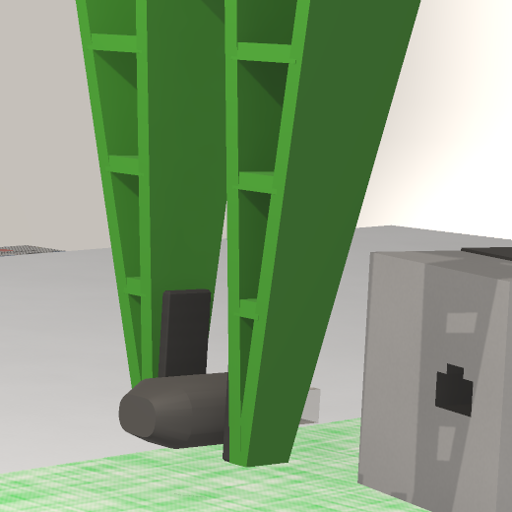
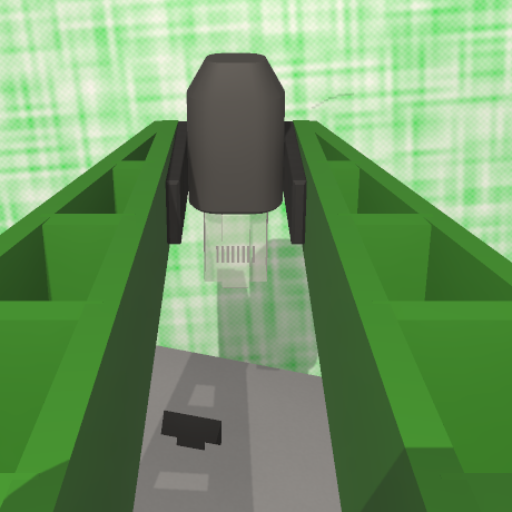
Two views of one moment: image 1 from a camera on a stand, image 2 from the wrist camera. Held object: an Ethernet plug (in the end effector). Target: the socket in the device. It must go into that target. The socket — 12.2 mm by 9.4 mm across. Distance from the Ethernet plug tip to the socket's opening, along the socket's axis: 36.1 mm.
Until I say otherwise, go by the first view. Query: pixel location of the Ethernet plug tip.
(299, 400)
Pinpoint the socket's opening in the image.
(453, 394)
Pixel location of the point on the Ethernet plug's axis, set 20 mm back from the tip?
(224, 407)
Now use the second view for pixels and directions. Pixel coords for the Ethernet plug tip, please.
(235, 273)
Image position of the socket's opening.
(192, 427)
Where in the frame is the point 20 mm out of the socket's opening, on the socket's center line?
(212, 344)
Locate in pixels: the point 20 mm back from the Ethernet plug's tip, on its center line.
(235, 175)
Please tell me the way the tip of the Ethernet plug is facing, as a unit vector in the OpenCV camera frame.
[0.00, 0.95, 0.32]
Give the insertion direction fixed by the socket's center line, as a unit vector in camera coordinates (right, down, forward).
[-0.22, 0.93, 0.29]
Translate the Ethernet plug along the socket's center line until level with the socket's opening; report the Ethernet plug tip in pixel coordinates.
(196, 428)
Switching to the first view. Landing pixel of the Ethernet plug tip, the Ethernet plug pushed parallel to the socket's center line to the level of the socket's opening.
(450, 393)
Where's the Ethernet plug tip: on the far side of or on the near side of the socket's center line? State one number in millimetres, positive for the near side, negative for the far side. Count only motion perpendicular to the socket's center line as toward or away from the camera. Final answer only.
-1
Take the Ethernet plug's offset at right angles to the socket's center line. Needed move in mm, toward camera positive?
1 mm
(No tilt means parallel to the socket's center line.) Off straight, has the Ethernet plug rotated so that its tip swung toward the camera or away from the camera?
Away from the camera
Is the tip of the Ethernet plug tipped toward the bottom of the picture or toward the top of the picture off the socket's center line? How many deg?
up, 1.7°
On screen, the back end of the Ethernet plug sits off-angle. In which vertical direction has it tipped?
Down
